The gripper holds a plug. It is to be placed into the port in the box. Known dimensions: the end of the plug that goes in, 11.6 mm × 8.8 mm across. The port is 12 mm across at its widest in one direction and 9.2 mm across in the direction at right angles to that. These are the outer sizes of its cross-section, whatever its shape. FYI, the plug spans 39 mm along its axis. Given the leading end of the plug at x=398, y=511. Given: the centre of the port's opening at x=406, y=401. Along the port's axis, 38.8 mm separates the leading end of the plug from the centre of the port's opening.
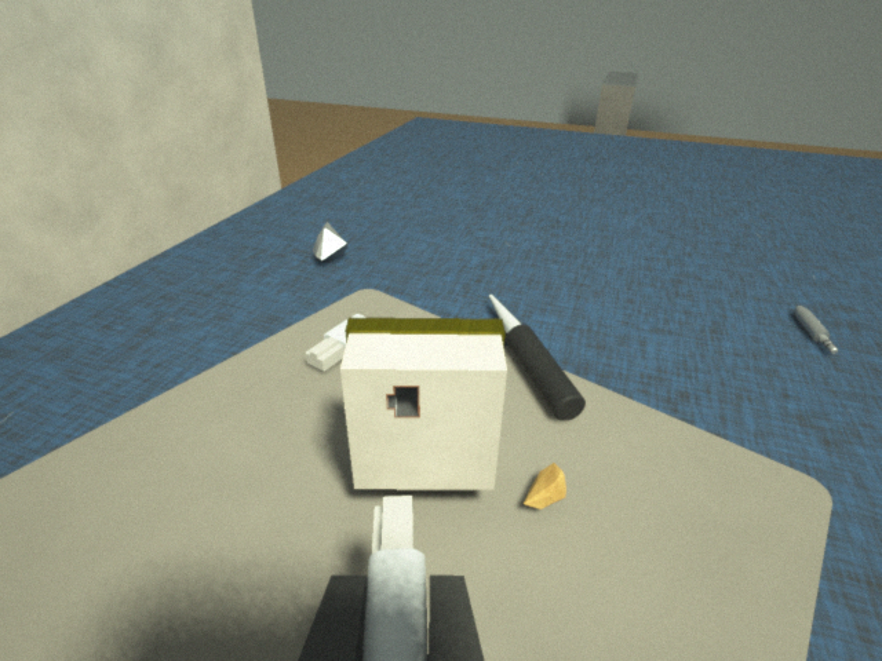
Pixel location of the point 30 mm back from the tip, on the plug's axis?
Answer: x=396, y=646

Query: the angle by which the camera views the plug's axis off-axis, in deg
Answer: 53°

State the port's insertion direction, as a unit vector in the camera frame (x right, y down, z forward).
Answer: [0.00, -0.56, 0.83]

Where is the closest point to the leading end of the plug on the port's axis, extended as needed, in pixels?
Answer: x=398, y=511

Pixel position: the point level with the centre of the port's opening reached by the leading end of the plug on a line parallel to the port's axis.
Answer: x=406, y=401

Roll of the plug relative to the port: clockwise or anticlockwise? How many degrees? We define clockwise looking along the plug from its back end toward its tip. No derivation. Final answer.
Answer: 0°
